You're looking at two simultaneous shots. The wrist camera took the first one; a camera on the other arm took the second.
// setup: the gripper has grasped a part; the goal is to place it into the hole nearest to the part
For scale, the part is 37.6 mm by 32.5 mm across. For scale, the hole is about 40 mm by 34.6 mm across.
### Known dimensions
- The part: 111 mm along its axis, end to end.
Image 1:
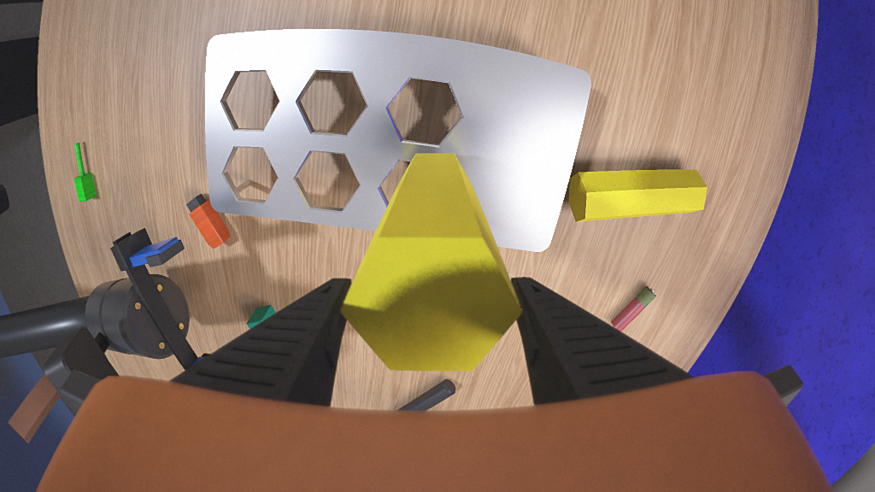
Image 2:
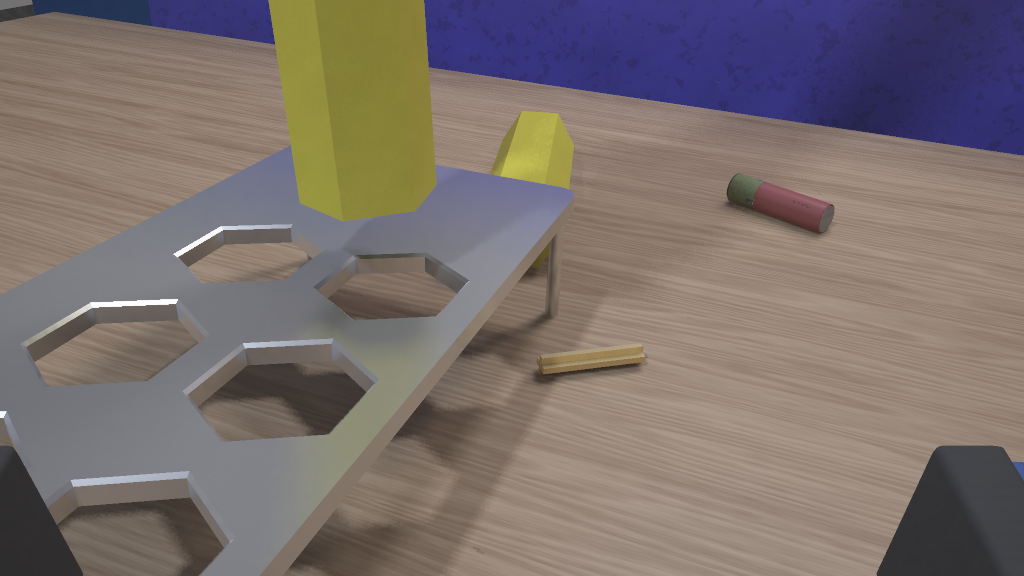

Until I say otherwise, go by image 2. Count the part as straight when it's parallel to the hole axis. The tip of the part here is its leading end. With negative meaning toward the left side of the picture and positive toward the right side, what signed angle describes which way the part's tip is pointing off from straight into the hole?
+4°
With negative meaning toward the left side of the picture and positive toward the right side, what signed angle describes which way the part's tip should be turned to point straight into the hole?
-4°
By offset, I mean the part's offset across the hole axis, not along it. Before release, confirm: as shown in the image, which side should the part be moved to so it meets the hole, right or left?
Right
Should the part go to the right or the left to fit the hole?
It should go to the right.
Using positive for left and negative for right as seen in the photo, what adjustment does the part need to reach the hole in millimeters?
-5.3 mm
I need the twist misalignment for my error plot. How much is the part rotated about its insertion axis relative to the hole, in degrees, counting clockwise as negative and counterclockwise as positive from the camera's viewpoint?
8°
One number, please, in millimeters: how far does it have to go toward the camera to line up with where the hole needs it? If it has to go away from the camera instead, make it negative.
+14.8 mm
